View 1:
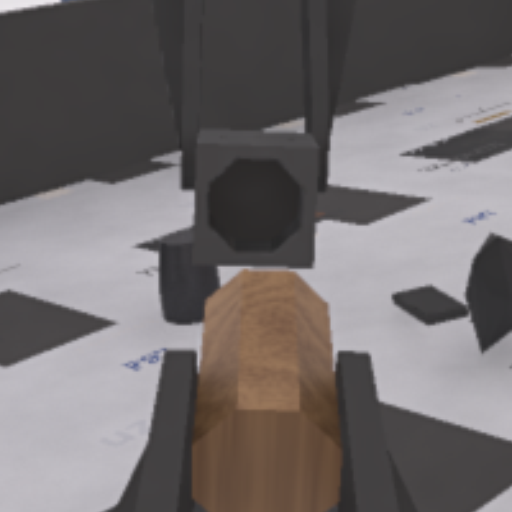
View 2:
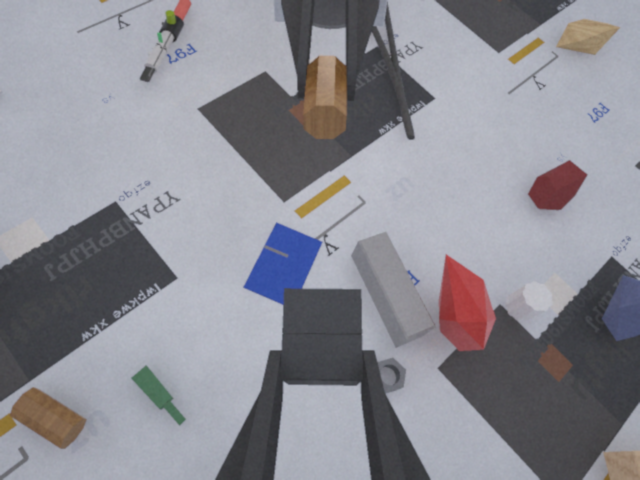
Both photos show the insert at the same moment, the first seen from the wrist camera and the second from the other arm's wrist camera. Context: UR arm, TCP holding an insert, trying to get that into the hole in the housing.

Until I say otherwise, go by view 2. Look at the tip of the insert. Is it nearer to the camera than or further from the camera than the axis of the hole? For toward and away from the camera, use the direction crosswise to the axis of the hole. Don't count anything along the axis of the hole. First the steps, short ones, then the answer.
Tip at (324, 122), hole at (323, 297)
Gap along the axis ≈ 62.4 mm
Pushed straight in, it lands at (322, 300)
Its miss has a component of 2.9 px further from the camera
Scale that way ≈ 0.78 px/mm
Offset = 2.9 / 0.78 = 3.7 mm
=> further

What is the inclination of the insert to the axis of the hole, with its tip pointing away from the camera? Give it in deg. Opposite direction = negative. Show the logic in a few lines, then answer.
Tip at (324, 122)
20 mm back along its center line: (326, 86)
If it were straight, that would be at (325, 75)
The difference has a component of 9.7 px further from the camera
At about 1.81 px/mm, that's 9.7 / 1.81 = 5.4 mm
Its back end leans asin(5.4 / 20) = 16° that way, so its tip points nearer to the camera
=> -16
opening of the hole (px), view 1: (255, 206)
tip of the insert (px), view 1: (266, 324)
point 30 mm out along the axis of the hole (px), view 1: (259, 240)
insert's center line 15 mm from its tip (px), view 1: (266, 395)
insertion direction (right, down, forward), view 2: [-0.01, 0.94, -0.35]
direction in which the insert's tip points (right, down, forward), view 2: [-0.04, 0.81, -0.58]
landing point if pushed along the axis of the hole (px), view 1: (256, 228)
